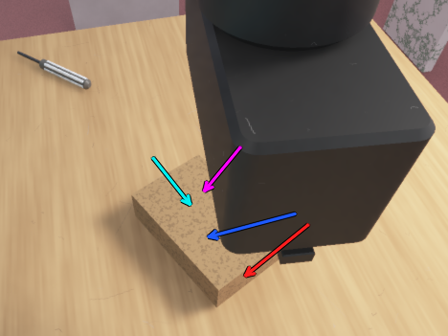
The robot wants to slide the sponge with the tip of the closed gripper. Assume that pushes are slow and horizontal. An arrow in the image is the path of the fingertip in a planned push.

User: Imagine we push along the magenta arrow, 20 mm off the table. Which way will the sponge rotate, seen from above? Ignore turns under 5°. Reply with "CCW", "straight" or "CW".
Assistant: CCW
